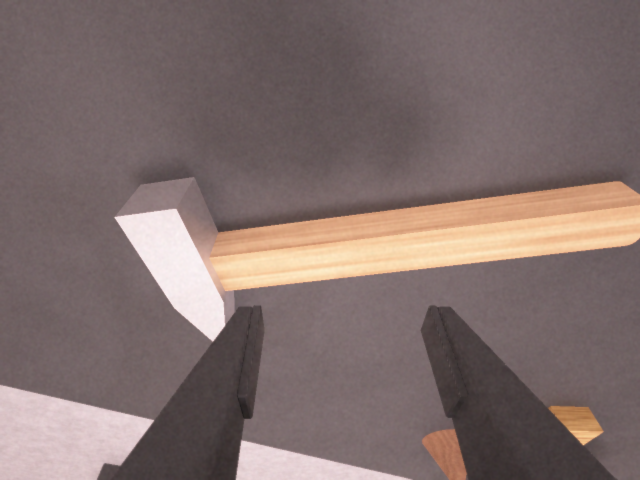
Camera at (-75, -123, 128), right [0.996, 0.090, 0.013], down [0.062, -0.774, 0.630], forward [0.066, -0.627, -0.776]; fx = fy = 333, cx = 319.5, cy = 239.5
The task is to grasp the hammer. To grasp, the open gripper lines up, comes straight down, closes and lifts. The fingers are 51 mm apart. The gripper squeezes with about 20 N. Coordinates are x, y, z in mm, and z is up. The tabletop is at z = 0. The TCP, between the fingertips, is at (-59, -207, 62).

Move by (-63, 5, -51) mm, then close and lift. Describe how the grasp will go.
It's held firmly, and lifts cleanly.

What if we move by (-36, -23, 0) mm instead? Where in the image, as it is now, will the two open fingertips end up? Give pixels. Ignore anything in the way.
(159, 353) and (305, 353)

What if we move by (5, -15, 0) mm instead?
(277, 345) and (424, 345)

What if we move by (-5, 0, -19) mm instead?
(255, 273) and (397, 274)

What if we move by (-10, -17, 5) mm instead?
(231, 360) and (383, 360)

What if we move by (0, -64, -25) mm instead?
(271, 358) and (374, 358)

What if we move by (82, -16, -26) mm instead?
(467, 300) and (586, 300)

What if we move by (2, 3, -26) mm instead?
(277, 254) and (413, 255)

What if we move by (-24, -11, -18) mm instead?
(203, 294) and (340, 294)
